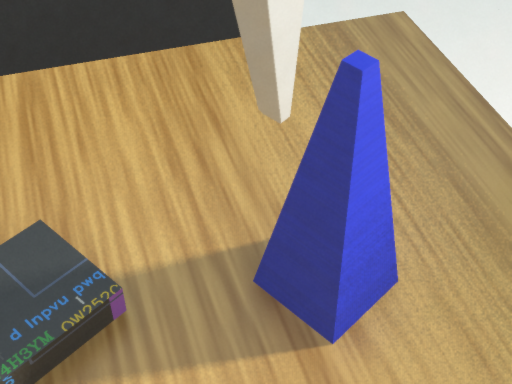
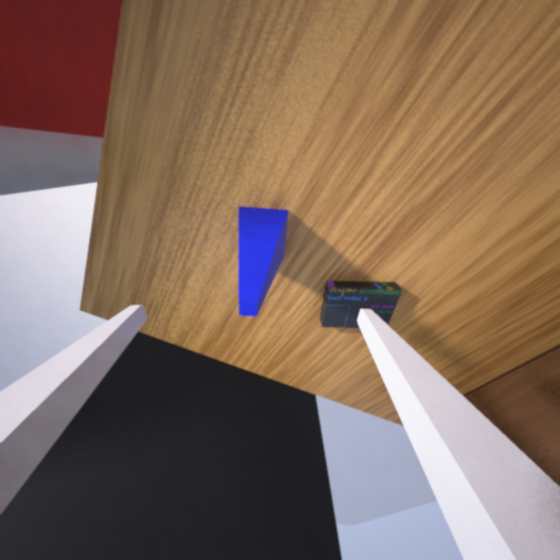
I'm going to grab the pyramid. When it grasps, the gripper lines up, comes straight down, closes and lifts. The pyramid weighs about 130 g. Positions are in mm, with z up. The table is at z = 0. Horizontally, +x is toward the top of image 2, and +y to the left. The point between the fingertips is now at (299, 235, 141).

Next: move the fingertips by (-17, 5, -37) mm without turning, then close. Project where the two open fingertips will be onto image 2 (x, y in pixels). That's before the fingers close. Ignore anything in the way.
(177, 294) and (328, 297)

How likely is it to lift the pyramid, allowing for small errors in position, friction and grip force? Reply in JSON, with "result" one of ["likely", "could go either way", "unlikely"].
{"result": "could go either way"}

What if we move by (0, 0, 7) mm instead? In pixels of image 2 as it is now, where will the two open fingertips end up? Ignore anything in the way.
(136, 320) and (364, 324)

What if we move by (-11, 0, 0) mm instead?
(152, 328) and (354, 331)

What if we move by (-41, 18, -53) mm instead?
(177, 307) and (303, 309)

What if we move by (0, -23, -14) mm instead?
(203, 293) and (392, 297)

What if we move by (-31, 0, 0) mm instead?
(164, 355) and (347, 357)

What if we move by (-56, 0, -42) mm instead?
(199, 332) and (326, 333)

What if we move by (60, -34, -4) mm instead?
(194, 162) and (489, 172)

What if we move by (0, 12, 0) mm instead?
(119, 311) and (334, 314)
